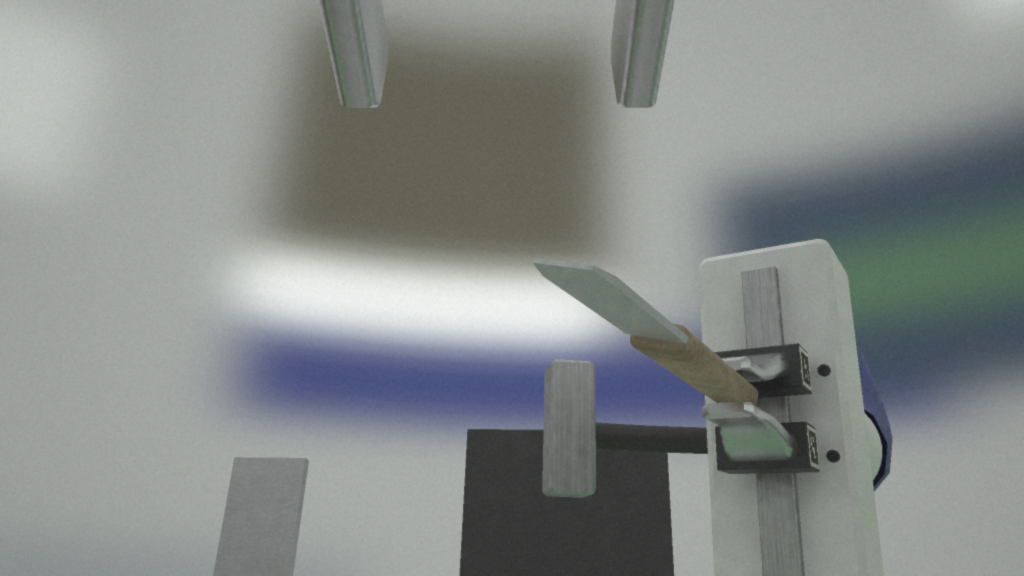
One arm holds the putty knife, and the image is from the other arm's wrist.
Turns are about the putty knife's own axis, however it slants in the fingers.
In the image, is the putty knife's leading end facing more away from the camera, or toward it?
Toward
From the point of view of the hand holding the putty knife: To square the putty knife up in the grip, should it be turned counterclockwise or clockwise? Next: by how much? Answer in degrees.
Clockwise, 15°
